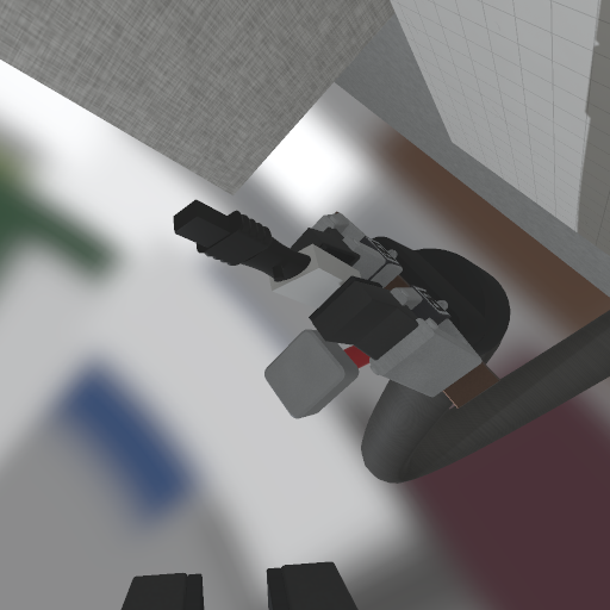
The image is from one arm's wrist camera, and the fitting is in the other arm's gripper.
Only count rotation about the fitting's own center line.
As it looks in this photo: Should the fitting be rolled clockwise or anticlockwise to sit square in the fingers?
Anticlockwise
